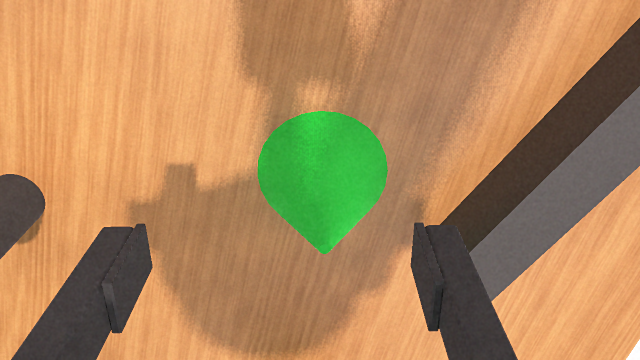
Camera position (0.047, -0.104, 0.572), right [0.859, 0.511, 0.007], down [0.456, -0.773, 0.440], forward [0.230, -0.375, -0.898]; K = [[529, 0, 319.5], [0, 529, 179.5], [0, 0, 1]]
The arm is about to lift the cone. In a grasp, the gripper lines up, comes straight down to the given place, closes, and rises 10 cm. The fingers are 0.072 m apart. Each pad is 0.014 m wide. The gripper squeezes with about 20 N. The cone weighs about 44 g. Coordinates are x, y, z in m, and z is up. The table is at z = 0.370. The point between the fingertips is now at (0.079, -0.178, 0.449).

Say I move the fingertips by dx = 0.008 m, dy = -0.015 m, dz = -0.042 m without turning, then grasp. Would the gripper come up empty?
No.

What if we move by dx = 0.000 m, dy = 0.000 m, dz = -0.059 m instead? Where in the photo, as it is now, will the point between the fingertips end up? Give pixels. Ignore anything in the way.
(290, 158)
